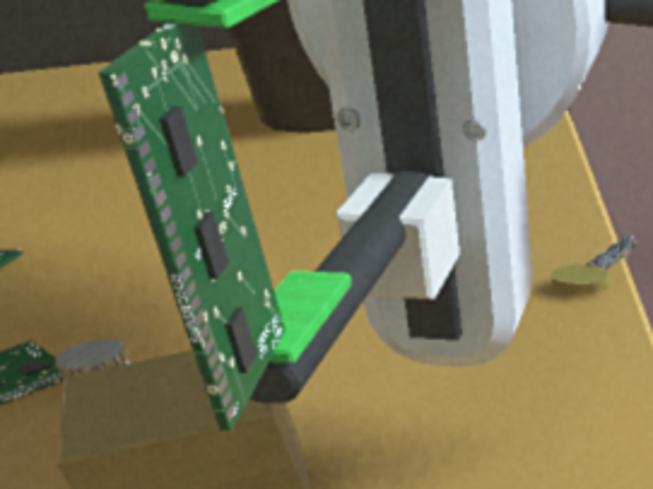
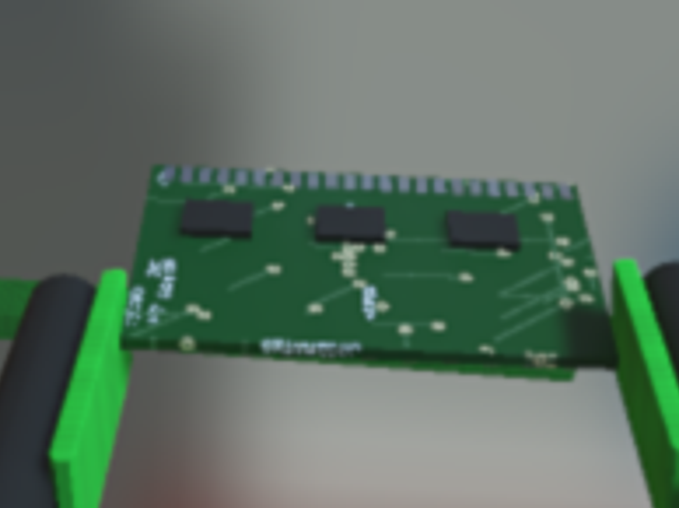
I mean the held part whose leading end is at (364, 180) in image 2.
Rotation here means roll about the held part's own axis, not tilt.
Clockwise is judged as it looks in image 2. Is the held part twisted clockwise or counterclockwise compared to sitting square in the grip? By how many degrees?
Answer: 4.5° clockwise
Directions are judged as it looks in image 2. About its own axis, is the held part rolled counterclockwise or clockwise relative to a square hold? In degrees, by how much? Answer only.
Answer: 4.5° clockwise
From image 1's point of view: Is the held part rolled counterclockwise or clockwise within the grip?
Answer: counterclockwise
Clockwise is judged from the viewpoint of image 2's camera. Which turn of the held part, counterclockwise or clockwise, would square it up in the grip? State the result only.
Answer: counterclockwise
